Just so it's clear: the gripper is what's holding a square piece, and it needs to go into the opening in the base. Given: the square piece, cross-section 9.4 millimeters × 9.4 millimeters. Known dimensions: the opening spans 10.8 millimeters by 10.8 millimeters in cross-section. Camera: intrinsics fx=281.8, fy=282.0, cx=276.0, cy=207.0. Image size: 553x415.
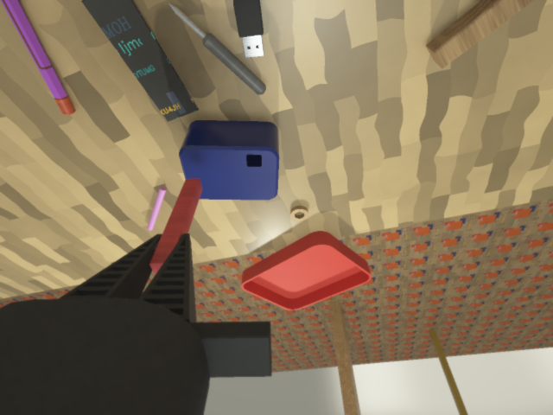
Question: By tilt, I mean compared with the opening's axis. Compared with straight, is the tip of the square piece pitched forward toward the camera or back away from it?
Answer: The tip is pitched back away from the camera.

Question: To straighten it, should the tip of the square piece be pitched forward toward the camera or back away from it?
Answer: The tip should be pitched forward toward the camera.

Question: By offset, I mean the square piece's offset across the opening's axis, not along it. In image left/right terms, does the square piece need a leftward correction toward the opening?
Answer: No

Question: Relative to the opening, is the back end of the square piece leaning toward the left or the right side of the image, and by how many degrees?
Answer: Toward the left side, 2 degrees

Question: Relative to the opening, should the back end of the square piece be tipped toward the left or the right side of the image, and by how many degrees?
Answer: Toward the right side, 2 degrees

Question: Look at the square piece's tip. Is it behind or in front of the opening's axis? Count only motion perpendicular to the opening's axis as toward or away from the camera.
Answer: behind

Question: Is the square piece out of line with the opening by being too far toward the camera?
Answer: No

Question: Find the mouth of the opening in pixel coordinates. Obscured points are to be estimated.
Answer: [254, 160]

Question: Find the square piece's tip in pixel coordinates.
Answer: [194, 184]

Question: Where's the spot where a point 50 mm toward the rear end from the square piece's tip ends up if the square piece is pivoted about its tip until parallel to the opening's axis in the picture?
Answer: [175, 247]

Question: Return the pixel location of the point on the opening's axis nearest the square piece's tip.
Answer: [252, 183]

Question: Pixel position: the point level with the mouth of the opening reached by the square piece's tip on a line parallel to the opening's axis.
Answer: [200, 162]
